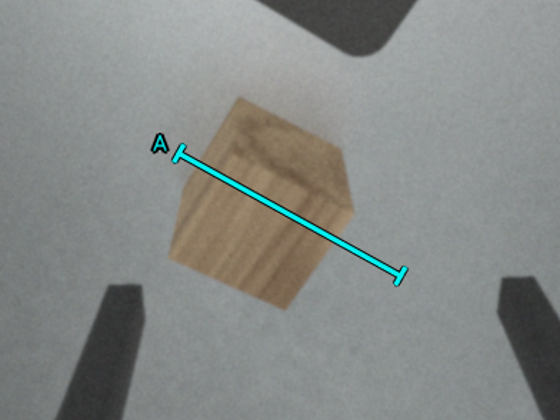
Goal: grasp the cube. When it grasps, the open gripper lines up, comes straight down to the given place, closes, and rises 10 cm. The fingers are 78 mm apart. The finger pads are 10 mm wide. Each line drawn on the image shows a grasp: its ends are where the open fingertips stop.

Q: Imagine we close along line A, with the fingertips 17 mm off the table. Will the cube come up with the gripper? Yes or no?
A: Yes
